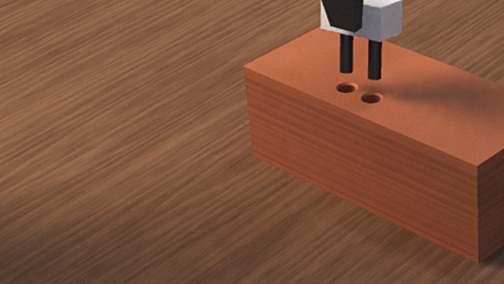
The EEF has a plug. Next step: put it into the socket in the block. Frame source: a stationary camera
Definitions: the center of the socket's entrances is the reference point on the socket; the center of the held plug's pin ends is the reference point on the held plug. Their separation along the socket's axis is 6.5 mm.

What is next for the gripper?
Swing the plug's upper end 4.3° left and 10.6° closer to the camera, pivoting on its tip. Roll it 8.7° clockwise, as seen from its upper end. Shift the plug 0.7 mm left and 1.1 mm closer to the camera. Then push it straight in.
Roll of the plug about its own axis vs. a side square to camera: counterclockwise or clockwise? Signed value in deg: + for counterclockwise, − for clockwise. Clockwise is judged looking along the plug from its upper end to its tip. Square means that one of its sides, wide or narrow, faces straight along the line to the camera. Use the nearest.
-34.4
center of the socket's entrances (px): (359, 92)
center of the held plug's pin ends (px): (360, 74)
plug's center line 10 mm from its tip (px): (360, 47)
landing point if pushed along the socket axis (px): (361, 90)
